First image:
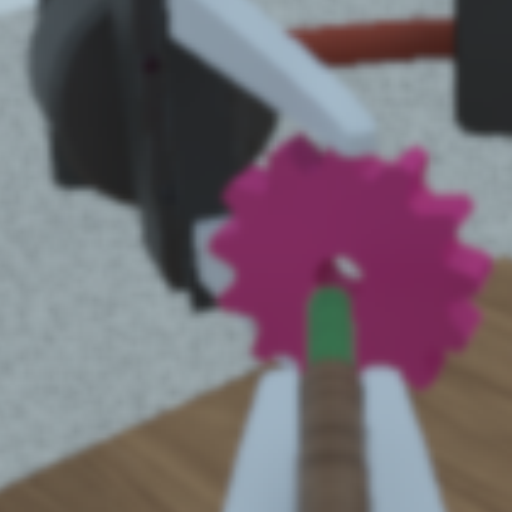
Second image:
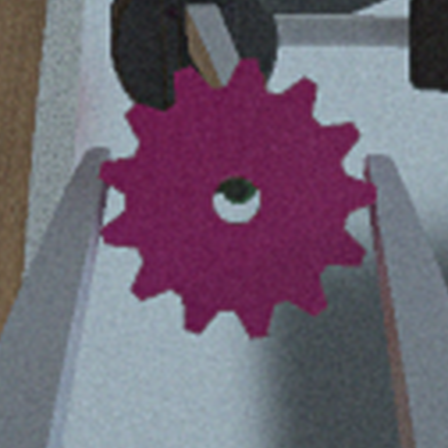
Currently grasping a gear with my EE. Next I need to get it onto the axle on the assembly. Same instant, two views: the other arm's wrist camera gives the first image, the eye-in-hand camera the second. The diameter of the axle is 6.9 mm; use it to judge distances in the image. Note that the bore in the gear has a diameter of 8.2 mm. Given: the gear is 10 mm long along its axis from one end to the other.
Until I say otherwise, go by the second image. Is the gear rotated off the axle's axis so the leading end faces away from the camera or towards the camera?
away
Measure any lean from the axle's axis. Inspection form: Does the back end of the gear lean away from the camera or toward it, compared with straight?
The back end leans 21° toward the camera.
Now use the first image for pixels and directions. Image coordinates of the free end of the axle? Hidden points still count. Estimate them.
[329, 302]
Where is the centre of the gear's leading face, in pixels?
[337, 280]
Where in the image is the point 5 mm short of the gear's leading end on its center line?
[348, 268]
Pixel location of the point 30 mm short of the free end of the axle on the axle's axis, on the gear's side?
[328, 236]
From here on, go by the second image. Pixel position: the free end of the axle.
[238, 190]
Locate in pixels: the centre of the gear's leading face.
[236, 199]
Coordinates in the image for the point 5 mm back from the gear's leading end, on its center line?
[236, 199]
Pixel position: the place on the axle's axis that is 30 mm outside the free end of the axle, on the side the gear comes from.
[229, 255]
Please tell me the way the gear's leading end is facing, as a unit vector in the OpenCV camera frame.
[-0.02, 0.09, 1.00]
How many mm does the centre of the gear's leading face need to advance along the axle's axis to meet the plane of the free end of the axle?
8.9 mm
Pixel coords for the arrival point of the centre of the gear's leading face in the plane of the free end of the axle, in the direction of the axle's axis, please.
[238, 183]
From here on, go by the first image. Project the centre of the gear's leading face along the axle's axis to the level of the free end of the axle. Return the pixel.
[338, 302]
